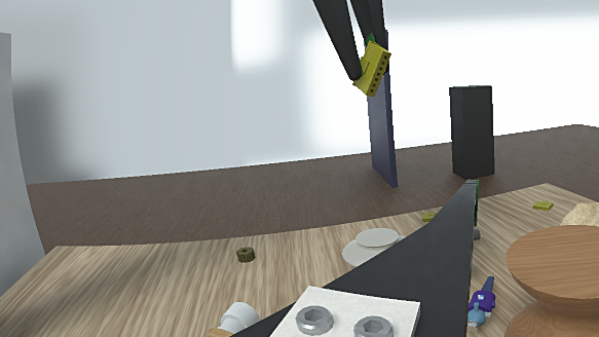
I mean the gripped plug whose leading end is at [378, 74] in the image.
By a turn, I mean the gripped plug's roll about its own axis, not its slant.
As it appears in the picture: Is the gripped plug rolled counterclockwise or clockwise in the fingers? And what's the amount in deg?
clockwise, 22 degrees
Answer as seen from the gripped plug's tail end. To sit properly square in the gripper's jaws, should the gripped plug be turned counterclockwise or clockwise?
clockwise
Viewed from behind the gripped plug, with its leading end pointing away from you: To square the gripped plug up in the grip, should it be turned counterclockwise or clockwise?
clockwise
